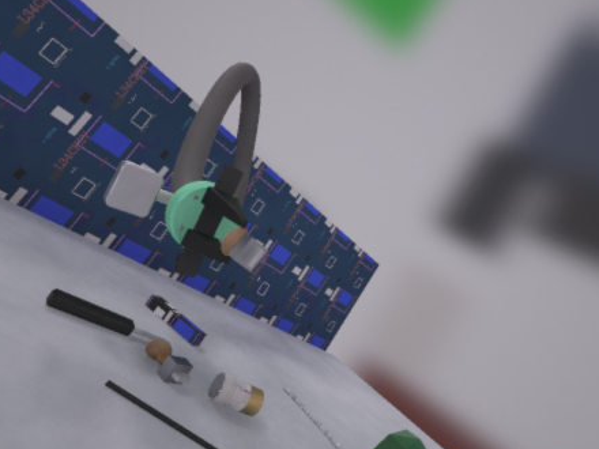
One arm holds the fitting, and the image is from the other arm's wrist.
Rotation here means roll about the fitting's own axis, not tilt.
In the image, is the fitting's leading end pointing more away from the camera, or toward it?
toward
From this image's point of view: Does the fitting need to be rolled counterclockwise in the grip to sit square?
yes
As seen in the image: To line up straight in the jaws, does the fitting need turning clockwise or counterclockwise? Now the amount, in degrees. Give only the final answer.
16° counterclockwise
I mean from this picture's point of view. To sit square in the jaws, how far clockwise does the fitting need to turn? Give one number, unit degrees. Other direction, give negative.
-16
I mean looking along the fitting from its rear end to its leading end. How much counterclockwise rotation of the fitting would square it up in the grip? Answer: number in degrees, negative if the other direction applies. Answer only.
-16
